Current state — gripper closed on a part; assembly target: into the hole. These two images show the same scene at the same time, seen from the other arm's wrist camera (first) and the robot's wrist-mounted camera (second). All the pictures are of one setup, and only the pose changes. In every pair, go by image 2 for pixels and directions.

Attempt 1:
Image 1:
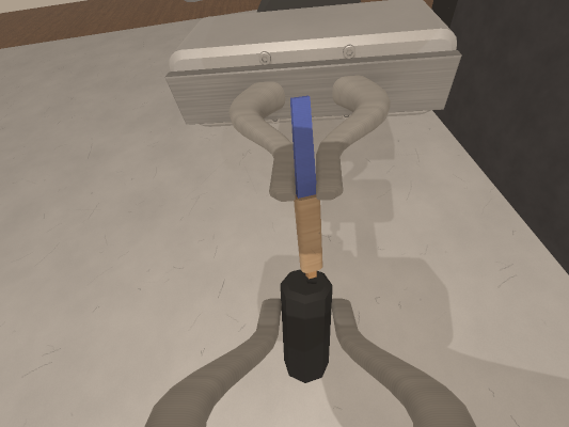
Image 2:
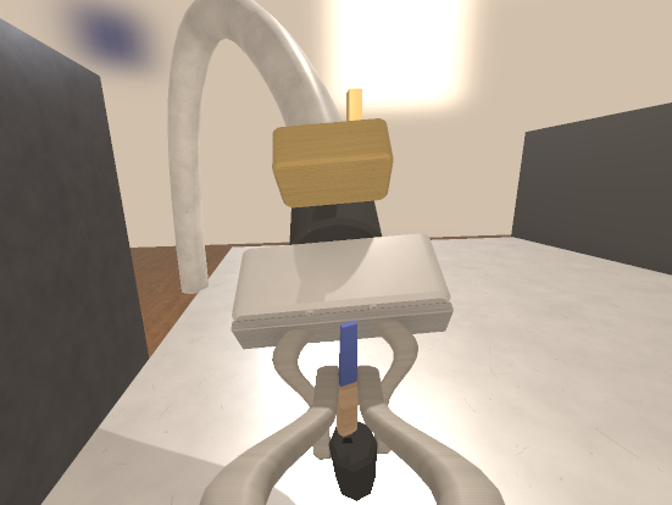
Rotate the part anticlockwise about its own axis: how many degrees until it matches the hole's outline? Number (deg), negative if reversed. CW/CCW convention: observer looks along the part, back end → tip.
-21.1

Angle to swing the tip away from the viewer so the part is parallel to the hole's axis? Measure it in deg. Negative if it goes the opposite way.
6.5

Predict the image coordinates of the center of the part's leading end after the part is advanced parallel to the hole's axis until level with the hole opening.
x=347, y=437

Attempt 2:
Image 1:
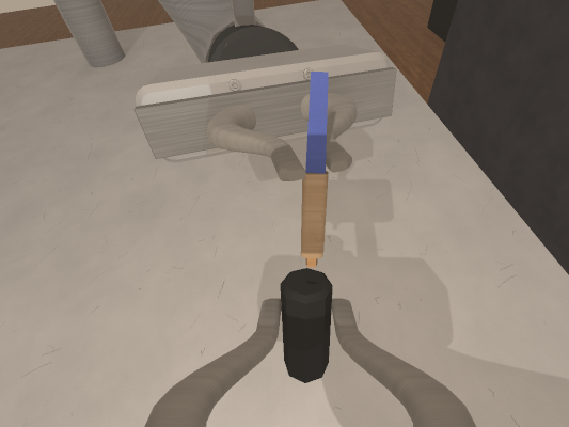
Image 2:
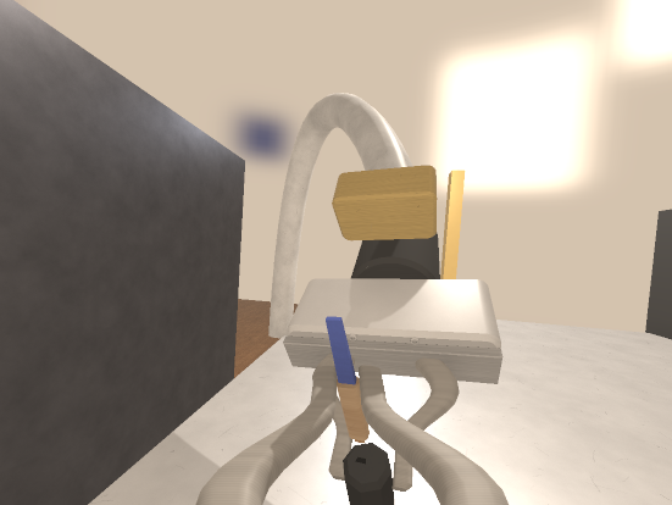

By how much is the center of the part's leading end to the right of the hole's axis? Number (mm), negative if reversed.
1.1

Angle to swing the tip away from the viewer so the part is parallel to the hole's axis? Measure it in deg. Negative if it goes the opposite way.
-2.0

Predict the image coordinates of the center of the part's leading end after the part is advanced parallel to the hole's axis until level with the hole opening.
x=363, y=454

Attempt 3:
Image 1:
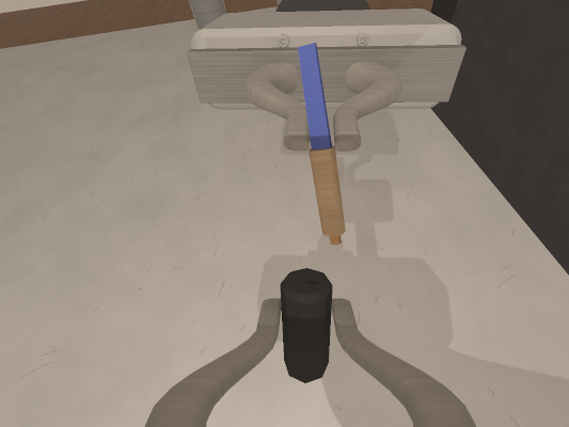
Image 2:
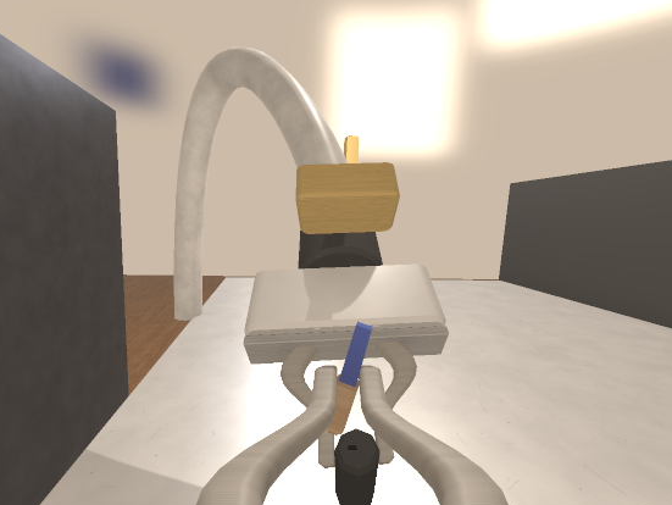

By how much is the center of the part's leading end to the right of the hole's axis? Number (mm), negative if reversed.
-8.2

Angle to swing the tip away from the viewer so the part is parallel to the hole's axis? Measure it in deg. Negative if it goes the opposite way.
-0.6

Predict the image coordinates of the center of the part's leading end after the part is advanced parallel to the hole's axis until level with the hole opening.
x=333, y=451

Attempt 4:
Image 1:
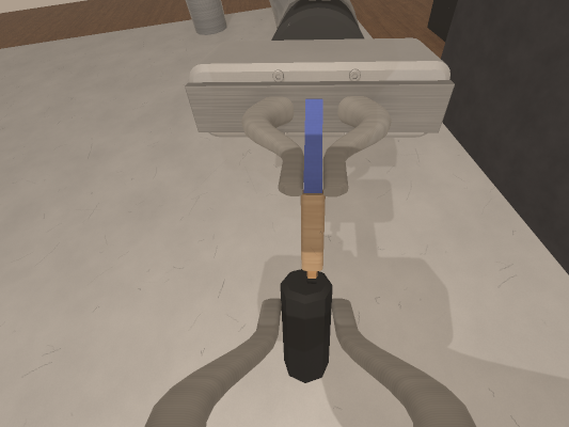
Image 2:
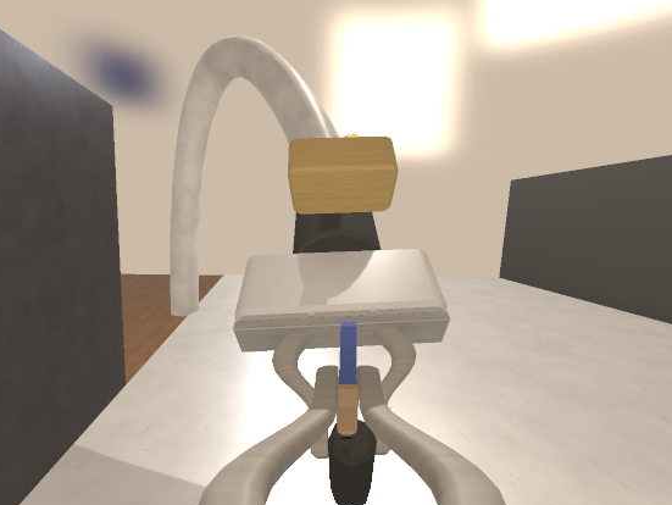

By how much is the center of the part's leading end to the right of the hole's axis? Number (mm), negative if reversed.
0.0

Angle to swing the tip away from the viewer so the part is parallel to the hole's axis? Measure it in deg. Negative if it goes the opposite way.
0.0

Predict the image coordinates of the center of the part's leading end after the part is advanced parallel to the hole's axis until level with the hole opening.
x=346, y=436

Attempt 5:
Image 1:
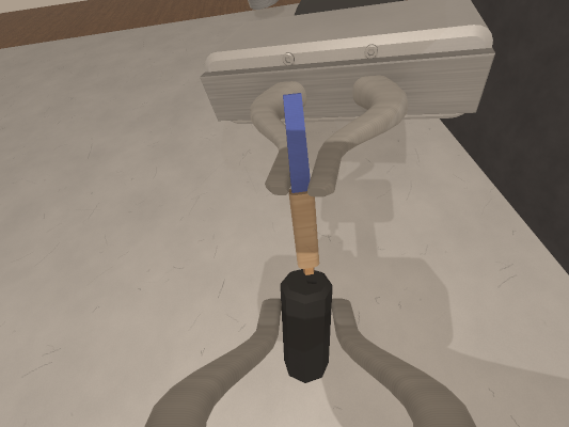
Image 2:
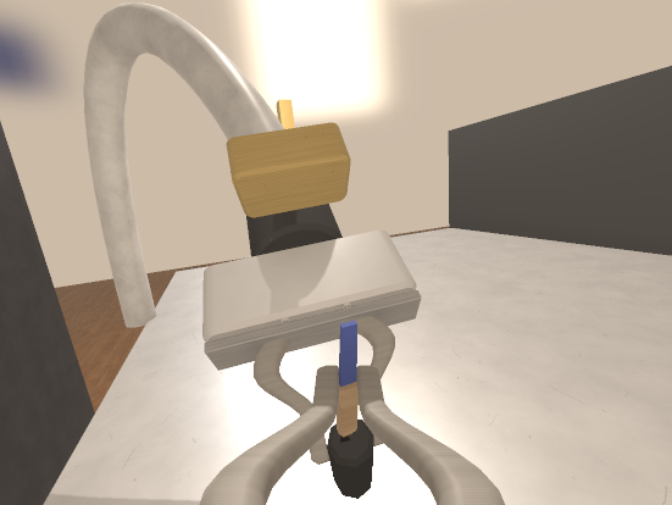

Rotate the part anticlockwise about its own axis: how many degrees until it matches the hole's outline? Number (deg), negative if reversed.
-10.7

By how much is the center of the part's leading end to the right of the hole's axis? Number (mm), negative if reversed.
1.0

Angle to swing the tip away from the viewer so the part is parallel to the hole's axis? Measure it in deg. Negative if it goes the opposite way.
5.7

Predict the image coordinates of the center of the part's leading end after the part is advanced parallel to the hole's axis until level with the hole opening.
x=347, y=438
